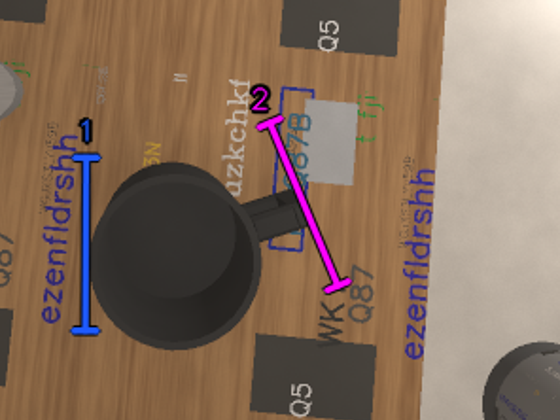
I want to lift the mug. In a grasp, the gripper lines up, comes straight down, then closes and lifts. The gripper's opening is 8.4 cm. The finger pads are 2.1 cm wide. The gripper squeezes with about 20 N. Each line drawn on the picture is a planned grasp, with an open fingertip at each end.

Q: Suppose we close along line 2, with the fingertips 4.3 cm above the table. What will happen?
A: It's held firmly, and lifts cleanly.
